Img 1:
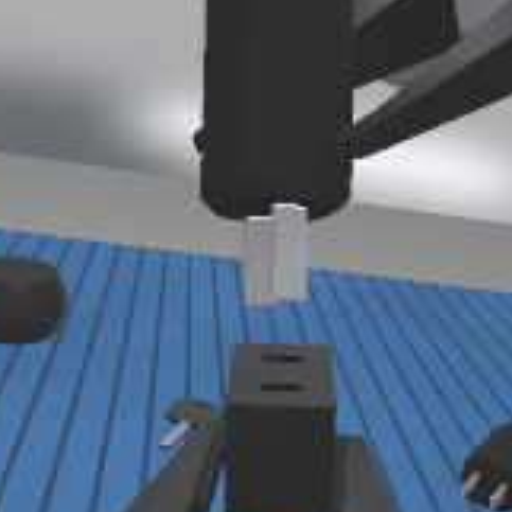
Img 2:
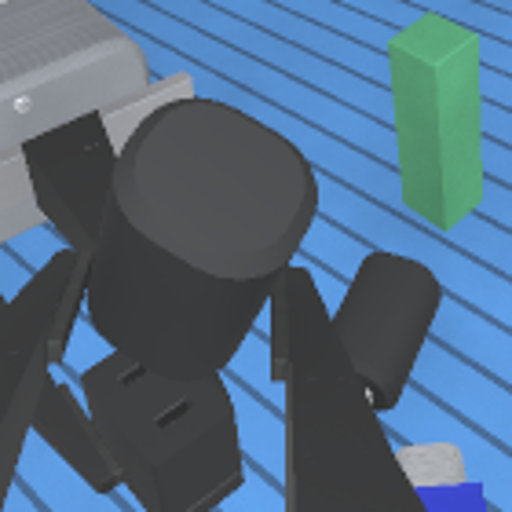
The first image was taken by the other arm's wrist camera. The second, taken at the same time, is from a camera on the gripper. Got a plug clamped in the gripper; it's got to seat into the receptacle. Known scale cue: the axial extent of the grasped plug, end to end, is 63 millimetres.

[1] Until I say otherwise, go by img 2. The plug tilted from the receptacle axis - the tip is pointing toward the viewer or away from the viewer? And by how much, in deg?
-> Away, 23°
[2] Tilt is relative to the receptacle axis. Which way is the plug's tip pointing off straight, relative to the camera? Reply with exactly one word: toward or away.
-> away
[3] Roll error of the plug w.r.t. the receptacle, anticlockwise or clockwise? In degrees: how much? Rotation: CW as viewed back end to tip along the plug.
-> Anticlockwise, 25°
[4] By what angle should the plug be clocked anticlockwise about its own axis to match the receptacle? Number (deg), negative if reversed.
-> -25
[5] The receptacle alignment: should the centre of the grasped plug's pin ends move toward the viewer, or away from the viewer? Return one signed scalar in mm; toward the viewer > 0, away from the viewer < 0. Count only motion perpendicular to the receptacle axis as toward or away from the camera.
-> 0.7
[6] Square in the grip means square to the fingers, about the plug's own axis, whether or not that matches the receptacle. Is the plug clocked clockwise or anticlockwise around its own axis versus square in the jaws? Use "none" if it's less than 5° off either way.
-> Clockwise
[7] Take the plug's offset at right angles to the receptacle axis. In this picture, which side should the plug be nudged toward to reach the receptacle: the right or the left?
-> It should be nudged toward the left.
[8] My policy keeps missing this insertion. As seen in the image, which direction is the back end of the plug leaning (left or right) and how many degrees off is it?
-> Right, 12 degrees
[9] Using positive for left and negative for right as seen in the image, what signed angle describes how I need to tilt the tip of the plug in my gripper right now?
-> -12°
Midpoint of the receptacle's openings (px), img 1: (281, 372)
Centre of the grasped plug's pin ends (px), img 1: (273, 303)
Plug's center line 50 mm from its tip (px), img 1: (278, 38)
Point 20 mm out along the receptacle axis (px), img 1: (285, 270)
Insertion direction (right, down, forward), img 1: [-0.04, 0.94, 0.33]
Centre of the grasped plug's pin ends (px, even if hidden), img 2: (155, 339)
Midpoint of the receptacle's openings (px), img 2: (155, 391)
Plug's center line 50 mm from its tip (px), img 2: (203, 218)
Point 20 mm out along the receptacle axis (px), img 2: (141, 320)
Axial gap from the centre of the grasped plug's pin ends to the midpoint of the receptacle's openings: 13.6 mm
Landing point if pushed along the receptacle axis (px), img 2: (164, 386)
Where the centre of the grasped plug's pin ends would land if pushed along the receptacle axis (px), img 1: (271, 371)
